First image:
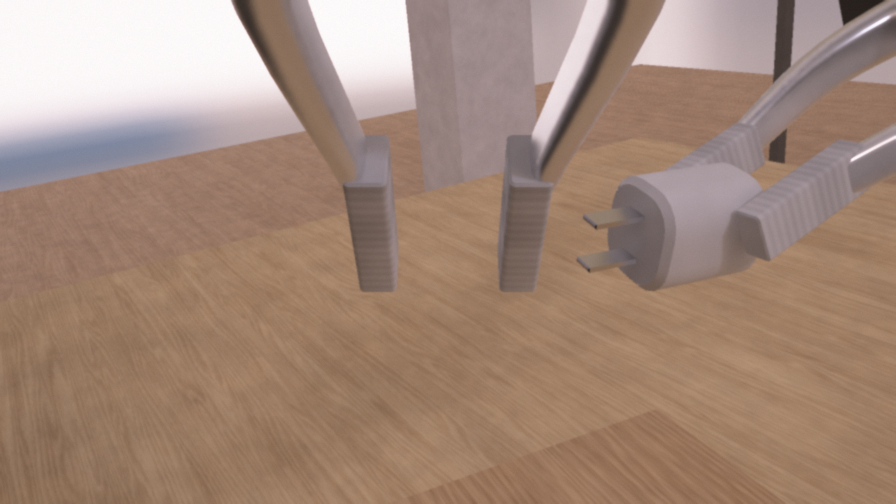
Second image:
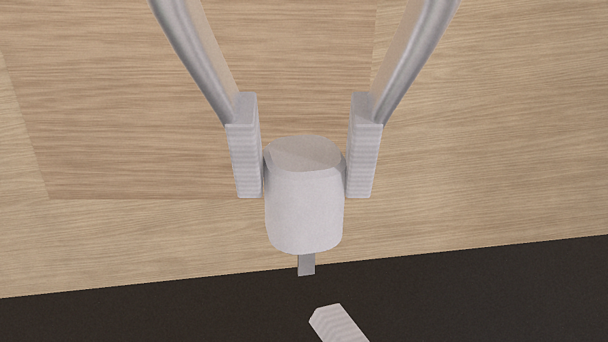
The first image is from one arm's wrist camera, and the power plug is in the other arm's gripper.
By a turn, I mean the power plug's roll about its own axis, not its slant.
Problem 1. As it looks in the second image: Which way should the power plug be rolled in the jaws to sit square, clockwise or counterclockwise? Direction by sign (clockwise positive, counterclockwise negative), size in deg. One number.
13
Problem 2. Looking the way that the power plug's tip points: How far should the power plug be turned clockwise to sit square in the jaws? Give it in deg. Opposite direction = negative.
13
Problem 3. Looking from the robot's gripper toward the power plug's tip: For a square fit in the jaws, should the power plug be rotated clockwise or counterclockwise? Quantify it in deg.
Clockwise, 13 deg
